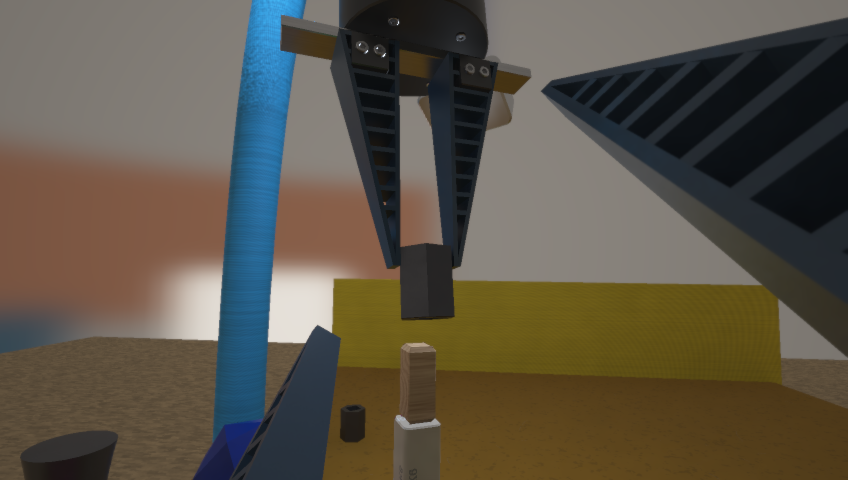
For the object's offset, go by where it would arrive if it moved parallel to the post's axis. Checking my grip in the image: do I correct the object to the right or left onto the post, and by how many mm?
Left, 3.9 mm
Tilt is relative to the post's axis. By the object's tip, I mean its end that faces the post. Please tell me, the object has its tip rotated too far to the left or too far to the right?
Too far to the right.
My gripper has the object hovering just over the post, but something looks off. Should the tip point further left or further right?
Further left.
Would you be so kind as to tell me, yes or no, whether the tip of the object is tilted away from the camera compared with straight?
No
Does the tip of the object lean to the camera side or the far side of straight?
It leans to the camera side, by 10°.
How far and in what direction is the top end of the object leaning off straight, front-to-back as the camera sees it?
10° away from the camera
